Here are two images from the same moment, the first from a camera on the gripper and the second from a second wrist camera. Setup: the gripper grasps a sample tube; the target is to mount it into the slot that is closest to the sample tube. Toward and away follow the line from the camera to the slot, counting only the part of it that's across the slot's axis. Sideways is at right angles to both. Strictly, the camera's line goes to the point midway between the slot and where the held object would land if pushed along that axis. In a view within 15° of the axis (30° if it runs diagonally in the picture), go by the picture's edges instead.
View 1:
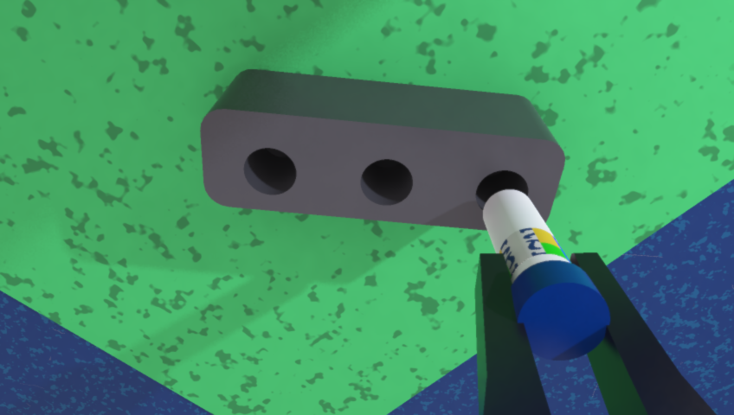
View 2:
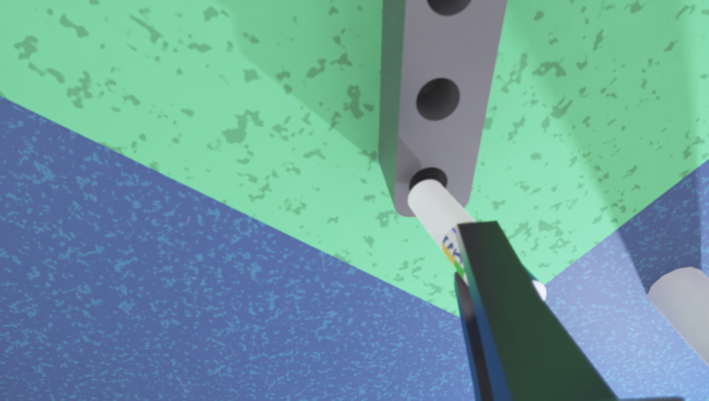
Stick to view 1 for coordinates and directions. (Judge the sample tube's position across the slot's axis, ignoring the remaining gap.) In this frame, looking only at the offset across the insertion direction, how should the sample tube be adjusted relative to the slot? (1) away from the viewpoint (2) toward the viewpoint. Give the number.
2
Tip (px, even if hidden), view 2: (424, 195)
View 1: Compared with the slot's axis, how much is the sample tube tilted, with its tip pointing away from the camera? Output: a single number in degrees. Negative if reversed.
10
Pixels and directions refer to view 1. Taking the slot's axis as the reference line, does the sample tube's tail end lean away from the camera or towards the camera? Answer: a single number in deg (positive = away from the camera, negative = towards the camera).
-10
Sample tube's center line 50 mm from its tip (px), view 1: (539, 275)
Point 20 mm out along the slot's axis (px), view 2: (439, 207)
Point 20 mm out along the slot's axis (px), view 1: (512, 221)
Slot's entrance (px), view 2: (428, 184)
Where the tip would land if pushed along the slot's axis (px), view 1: (503, 202)
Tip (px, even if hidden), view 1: (507, 212)
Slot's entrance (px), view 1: (501, 193)
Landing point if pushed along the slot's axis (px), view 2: (421, 187)
